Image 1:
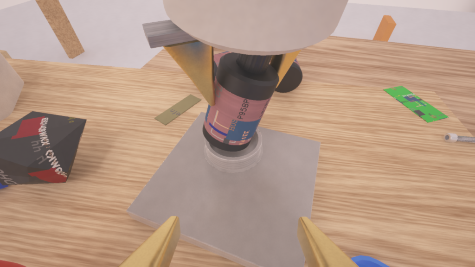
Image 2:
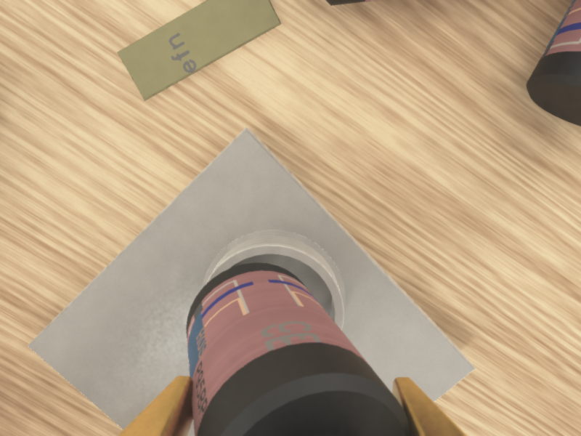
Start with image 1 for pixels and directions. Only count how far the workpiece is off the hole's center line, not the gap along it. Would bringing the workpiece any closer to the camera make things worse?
Yes
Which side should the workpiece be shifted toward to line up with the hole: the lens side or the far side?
the far side
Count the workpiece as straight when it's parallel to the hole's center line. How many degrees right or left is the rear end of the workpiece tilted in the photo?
16° right.
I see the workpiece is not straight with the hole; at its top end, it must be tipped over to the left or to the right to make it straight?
It must be tipped to the left.
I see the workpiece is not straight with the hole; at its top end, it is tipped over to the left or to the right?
It is tipped to the right.
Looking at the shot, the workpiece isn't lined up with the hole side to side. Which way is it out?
Left
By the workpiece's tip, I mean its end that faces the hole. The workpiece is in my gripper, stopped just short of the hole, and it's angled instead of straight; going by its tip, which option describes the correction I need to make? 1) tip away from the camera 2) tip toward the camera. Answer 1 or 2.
1
